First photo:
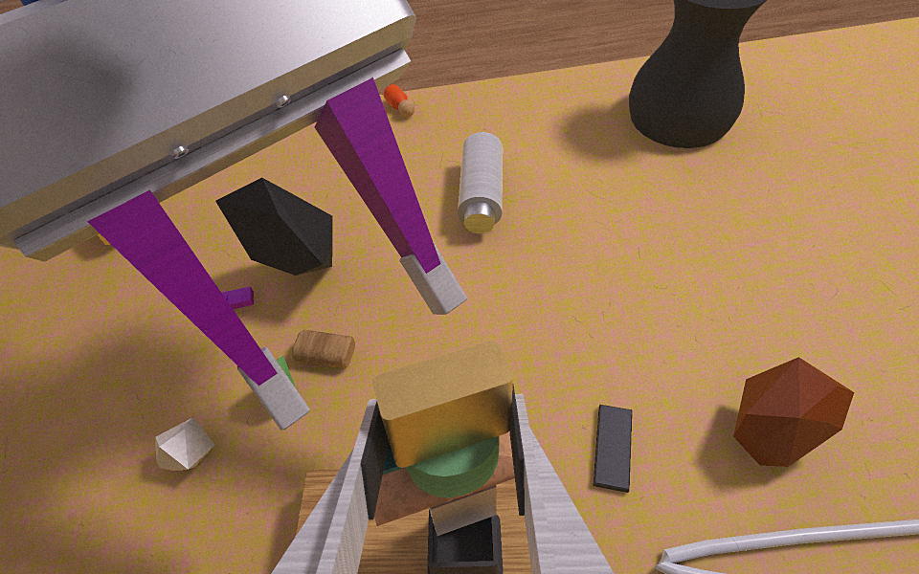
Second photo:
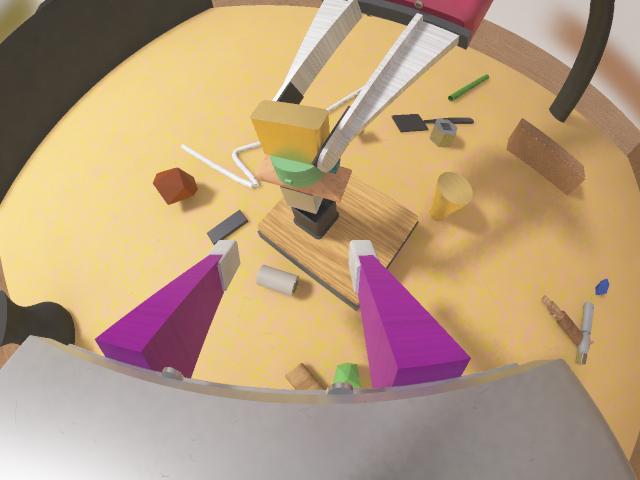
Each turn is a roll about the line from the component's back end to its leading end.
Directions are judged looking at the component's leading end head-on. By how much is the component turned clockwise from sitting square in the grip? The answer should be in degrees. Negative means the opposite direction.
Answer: 17.8
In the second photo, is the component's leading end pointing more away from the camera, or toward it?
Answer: away
